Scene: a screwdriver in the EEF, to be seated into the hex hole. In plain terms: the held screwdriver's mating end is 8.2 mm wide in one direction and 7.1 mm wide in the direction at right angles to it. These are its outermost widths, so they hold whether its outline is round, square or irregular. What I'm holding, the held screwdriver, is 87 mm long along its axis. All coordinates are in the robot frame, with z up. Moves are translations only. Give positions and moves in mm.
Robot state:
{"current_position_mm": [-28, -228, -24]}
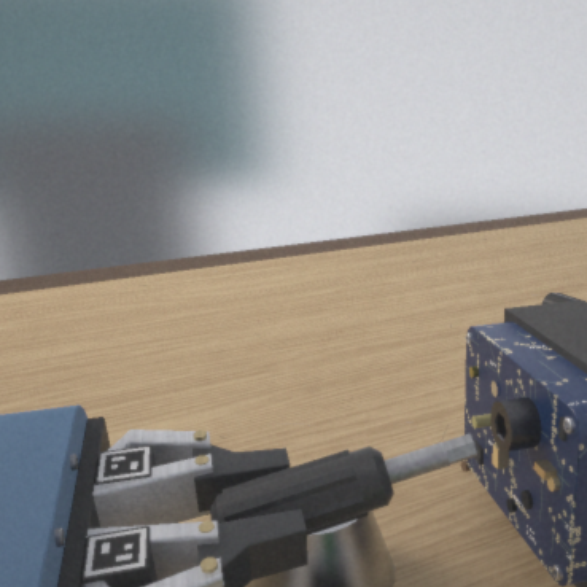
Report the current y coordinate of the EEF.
-228 mm
